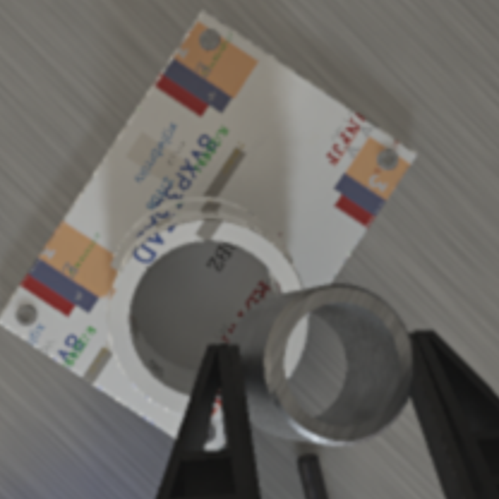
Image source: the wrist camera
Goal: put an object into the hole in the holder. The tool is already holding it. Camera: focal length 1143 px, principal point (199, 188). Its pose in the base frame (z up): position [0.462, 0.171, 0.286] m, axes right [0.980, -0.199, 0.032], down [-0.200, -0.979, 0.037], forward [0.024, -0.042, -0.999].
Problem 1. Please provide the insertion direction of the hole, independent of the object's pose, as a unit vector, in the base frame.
[0.00, 0.00, -1.00]
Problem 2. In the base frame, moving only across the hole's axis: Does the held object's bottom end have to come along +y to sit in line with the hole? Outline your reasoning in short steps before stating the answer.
Move right ≈ -14.4 mm, along [0.98, -0.20, 0.00]
Move down in the image ≈ -4.5 mm, along [-0.20, -0.98, 0.00]
y: -14.4 × -0.2 + -4.5 × -0.98 = 7.3 mm
So: yes
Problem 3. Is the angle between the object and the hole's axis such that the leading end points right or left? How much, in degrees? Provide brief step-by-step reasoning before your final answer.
Leading end at (295, 364)
20 mm back along its center line: (337, 364)
If it were straight, that would be at (309, 388)
The difference has a component of 28.3 px right
At about 6.28 px/mm, that's 28.3 / 6.28 = 4.5 mm
Its rear end leans asin(4.5 / 20) = 13° that way, so its leading end points left
So: 13 degrees left
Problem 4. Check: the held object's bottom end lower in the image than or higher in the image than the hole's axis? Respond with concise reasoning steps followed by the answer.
Leading end at (295, 364), hole at (208, 319)
Gap along the axis ≈ 23.7 mm
Pushed straight in, it lands at (281, 341)
Its miss has a component of 22.8 px down in the image
Scale that way ≈ 5.07 px/mm
Offset = 22.8 / 5.07 = 4.5 mm
So: lower
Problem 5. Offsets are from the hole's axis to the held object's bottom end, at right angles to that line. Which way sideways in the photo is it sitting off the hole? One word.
right
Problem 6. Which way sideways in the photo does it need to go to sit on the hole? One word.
left
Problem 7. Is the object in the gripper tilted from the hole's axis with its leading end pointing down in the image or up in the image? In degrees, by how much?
11 degrees down
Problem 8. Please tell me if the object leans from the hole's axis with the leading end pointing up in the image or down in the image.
down
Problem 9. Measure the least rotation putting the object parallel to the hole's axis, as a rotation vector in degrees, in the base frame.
[8, -15, 0]
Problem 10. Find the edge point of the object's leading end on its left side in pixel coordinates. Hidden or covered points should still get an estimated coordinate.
(225, 365)
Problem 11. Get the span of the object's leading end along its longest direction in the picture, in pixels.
146
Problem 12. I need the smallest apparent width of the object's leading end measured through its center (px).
136
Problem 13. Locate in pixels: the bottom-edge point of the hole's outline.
(208, 398)
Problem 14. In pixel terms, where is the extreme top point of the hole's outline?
(208, 240)
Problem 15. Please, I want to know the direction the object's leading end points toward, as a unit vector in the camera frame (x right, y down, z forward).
[-0.26, 0.15, 0.95]
